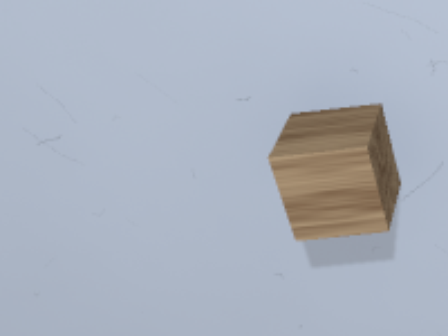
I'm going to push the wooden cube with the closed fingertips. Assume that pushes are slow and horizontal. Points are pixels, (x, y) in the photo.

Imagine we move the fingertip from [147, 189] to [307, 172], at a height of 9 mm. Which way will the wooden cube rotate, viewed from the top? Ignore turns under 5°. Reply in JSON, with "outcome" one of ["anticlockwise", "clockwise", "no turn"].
{"outcome": "no turn"}
